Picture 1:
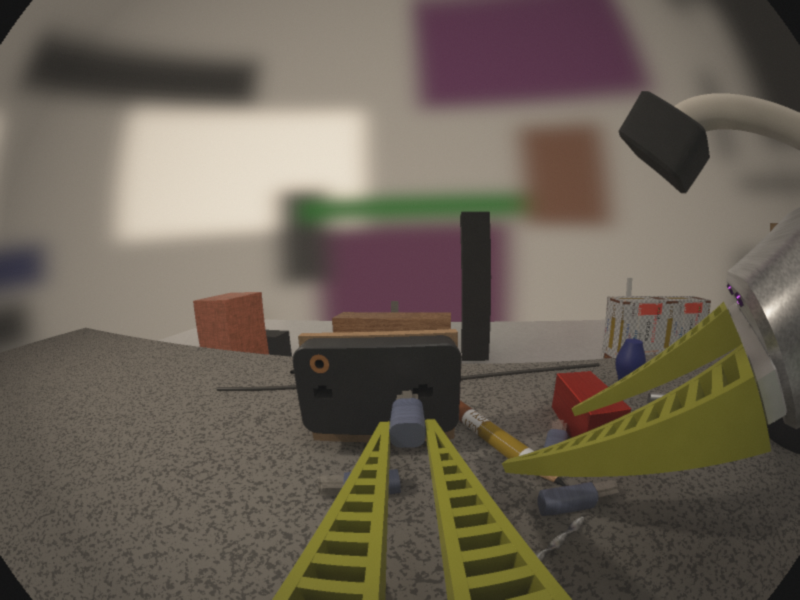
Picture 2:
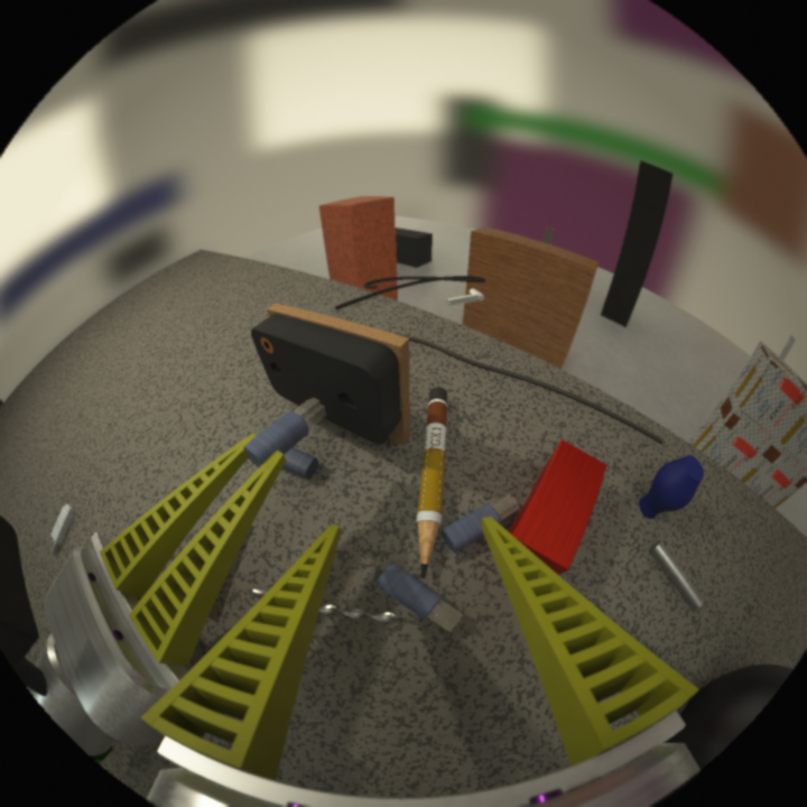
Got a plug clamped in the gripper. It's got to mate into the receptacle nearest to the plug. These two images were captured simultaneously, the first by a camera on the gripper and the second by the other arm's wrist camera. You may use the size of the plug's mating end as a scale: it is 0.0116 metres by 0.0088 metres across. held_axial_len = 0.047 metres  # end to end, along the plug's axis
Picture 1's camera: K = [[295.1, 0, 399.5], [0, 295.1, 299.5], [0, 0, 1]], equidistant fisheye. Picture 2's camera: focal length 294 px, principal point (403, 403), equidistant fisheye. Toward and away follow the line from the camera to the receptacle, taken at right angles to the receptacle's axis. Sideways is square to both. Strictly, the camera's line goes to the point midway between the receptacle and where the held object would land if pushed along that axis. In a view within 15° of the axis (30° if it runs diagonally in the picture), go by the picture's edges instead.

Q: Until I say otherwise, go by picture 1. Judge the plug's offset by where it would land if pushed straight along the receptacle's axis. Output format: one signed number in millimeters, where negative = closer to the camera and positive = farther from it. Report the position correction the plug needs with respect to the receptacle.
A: 3.3
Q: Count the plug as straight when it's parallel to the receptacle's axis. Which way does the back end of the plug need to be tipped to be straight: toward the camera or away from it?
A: The back end needs to be tipped away from the camera.
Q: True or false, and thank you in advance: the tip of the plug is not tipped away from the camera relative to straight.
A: False
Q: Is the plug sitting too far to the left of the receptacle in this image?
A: Yes
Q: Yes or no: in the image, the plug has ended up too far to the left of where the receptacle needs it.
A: Yes
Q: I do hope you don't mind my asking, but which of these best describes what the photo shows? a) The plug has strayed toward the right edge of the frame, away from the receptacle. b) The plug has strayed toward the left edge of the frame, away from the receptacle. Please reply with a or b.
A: b
